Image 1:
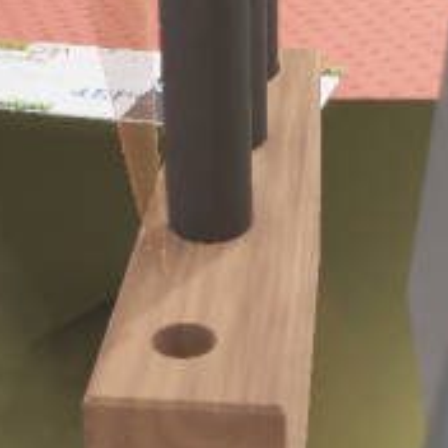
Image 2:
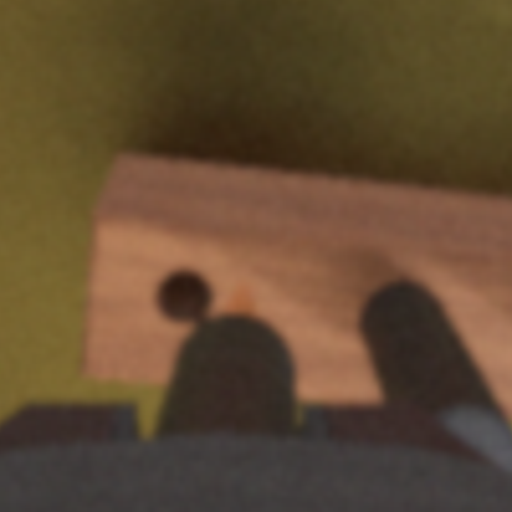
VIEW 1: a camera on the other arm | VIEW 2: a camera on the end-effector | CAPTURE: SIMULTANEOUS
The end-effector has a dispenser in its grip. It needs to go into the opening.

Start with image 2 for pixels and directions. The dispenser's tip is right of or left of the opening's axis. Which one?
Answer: Right

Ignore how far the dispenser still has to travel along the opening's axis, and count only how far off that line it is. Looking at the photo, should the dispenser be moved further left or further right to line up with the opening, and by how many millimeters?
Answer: Further left, 9.9 mm

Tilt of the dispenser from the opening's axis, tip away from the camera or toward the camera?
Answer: Away

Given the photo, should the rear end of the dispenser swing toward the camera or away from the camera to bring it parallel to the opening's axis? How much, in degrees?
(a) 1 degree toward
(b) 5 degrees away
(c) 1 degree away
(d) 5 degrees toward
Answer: b

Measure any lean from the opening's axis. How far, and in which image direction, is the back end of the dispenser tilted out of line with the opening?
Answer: 2° to the left

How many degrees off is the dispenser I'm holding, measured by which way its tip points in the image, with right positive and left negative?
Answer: 2°

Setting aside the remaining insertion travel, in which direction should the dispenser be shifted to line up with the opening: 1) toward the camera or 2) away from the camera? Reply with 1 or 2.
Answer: 2

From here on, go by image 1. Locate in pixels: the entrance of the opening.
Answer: (183, 340)

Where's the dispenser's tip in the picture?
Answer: (160, 271)

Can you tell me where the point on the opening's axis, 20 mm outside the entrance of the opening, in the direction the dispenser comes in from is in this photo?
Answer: (179, 225)

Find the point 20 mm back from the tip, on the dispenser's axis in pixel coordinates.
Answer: (142, 160)

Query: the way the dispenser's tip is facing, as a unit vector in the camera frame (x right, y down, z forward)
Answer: [0.14, 0.88, 0.45]

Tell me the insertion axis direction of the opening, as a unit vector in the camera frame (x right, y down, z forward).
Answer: [0.05, 0.90, 0.42]

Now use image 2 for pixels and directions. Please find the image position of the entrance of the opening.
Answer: (184, 297)

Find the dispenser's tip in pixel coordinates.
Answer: (243, 287)

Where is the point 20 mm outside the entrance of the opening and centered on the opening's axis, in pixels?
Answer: (180, 334)

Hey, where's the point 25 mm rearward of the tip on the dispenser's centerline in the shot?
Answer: (239, 321)

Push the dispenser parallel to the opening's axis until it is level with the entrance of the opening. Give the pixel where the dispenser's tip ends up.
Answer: (242, 276)

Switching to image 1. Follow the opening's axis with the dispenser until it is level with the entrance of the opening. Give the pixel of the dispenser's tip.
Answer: (161, 307)

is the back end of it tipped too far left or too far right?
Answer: left

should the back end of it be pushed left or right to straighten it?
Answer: right
